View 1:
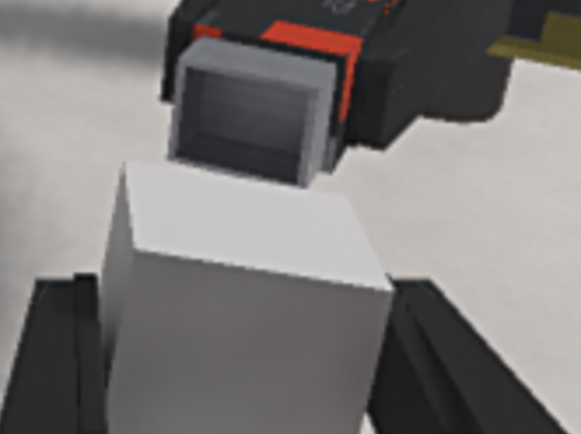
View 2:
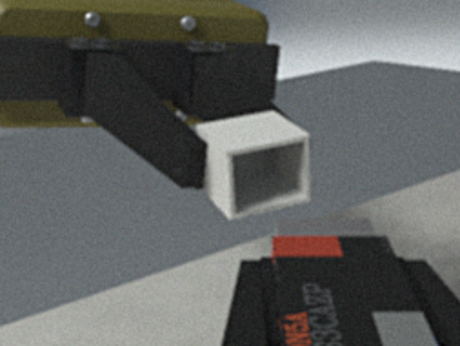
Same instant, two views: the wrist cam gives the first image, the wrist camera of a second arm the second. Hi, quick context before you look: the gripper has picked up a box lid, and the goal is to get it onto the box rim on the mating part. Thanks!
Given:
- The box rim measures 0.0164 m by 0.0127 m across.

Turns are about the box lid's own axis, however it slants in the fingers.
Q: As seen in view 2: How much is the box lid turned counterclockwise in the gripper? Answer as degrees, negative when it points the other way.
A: +10
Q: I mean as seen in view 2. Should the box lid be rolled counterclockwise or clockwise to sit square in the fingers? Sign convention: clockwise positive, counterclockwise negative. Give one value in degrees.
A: +10
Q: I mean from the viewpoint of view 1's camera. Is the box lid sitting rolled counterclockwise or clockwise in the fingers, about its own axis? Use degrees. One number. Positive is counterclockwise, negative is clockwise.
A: -10
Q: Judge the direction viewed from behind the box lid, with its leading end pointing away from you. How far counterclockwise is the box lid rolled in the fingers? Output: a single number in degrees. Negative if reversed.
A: -10
